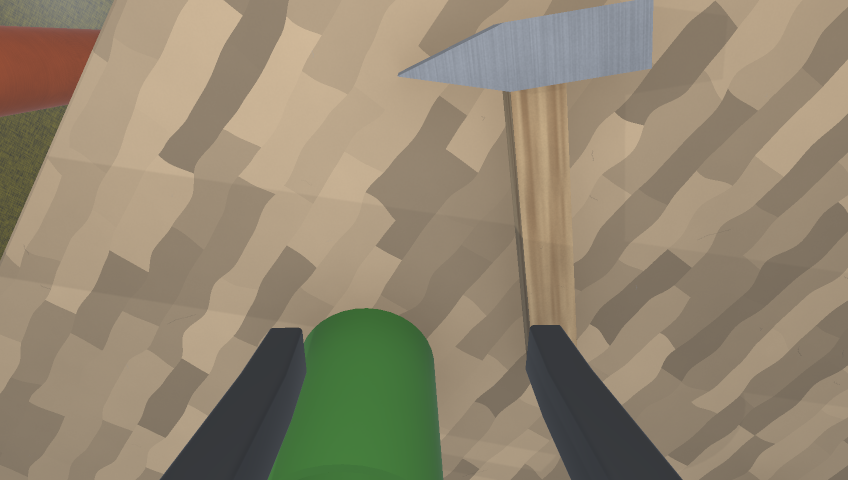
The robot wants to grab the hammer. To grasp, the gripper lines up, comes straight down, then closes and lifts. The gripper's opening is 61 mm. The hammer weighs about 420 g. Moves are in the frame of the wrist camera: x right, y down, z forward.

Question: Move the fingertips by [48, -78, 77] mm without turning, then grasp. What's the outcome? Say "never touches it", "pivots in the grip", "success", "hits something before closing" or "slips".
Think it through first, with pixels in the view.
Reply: Open fingertips: [459, 130] and [598, 130]
Their height above the table: 11 mm
Way in: clear.
The fingers overlap it by 8 mm from their tips.
Width at the pads: 23 mm
Once gripped, the pads press on it about 5° from head-on.
Weight: about 420 g
Center of mass: [540, 70], 24 mm horizontally from the middle of where it's gripped
The pads can hold that.
Answer: success

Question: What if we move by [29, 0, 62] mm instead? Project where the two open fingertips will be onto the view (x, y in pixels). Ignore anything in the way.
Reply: [416, 315] and [567, 314]

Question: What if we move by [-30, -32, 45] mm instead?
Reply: [252, 235] and [419, 234]

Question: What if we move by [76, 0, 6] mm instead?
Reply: [576, 346] and [786, 344]
